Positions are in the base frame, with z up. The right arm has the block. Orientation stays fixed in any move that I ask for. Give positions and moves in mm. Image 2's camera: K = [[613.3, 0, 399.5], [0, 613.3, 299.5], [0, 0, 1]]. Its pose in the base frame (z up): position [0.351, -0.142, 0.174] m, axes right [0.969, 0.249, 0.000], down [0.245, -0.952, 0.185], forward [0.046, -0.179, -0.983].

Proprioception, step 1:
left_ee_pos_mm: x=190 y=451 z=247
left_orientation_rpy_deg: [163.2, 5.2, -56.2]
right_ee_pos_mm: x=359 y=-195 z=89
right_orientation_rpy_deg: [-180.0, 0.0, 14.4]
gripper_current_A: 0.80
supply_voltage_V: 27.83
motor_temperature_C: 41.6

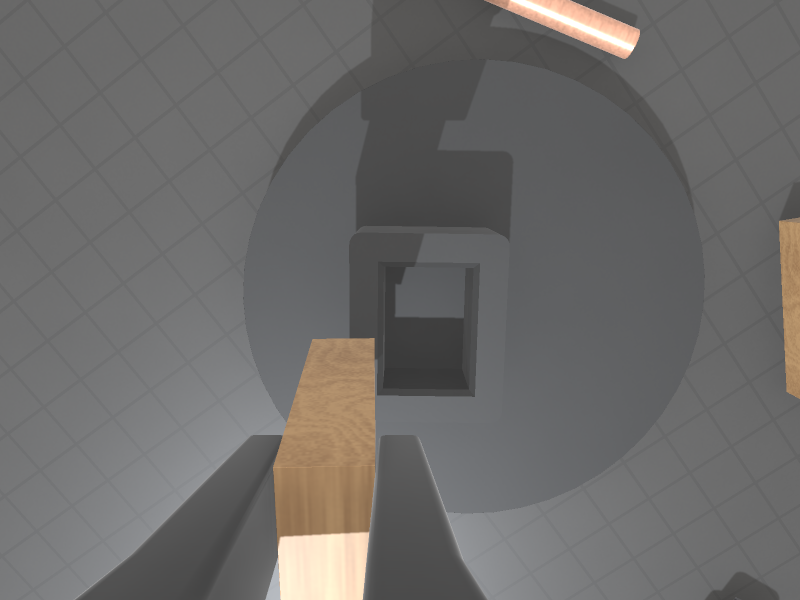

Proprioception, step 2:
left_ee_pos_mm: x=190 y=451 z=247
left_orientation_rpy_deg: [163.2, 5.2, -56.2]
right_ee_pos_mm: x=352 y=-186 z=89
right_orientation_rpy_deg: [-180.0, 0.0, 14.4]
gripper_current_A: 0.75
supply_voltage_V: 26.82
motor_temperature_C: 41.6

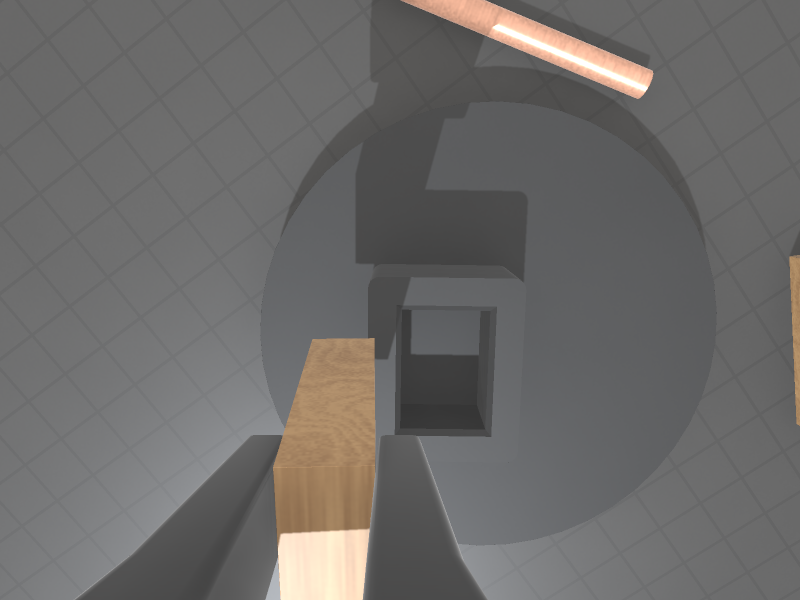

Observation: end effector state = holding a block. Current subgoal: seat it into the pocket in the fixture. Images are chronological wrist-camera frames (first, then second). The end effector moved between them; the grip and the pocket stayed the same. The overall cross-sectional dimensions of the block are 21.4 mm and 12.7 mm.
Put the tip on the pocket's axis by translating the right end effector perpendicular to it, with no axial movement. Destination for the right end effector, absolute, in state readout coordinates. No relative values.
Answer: x=374 y=-182 z=89
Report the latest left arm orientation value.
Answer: [163.2, 5.2, -56.2]
